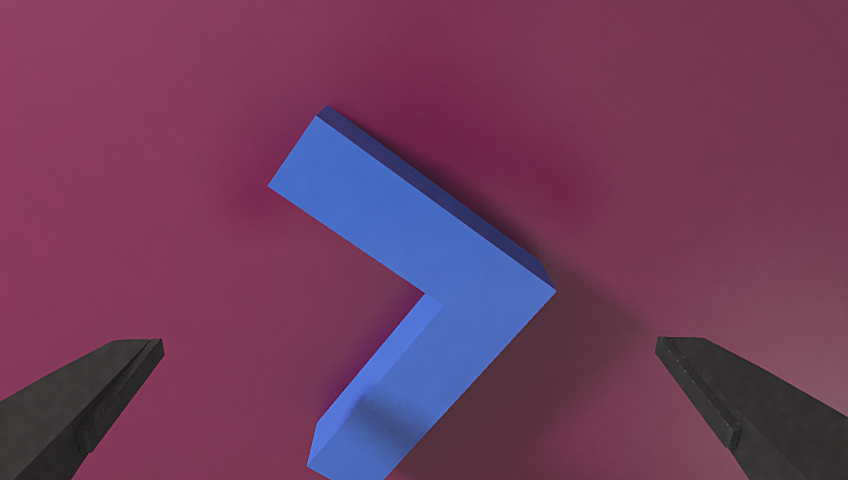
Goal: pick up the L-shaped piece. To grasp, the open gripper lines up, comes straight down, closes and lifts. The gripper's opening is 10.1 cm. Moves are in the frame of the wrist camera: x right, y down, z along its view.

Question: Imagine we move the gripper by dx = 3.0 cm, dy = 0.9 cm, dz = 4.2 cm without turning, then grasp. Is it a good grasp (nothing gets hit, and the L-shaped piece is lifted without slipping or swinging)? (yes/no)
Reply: yes
